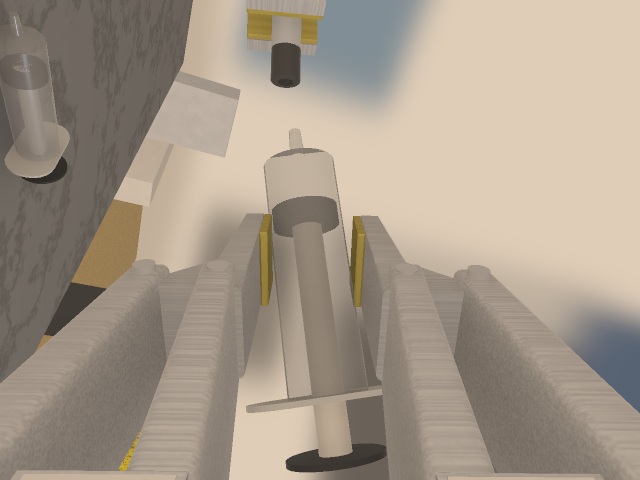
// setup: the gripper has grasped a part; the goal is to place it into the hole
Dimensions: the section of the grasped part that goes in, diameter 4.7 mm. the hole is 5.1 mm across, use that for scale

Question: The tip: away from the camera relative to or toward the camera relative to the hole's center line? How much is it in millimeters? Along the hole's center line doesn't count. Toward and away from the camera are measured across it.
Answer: Away, 10.1 mm

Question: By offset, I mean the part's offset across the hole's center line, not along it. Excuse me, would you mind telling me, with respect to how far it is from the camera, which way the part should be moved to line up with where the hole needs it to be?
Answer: Nearer the camera

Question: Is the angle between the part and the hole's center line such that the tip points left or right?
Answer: Left

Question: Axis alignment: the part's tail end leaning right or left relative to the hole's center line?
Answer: Right

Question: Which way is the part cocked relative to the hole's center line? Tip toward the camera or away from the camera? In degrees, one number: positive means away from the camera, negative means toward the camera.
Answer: 13

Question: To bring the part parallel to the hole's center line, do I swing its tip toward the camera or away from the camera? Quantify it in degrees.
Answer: Toward, 13°

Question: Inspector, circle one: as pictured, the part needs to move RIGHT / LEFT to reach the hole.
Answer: Left

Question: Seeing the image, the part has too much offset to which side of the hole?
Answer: The right

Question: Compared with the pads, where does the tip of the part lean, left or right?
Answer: Left
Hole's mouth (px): (285, 82)
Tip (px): (294, 131)
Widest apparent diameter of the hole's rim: 17 px
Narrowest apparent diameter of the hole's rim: 7 px
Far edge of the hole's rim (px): (285, 85)
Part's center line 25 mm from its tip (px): (303, 202)
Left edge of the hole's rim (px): (277, 82)
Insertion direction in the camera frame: [0.02, -1.00, 0.07]
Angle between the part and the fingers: 52°
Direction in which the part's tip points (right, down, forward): [-0.13, -0.95, 0.28]
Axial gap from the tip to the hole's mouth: 11.9 mm
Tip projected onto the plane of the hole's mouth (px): (295, 95)
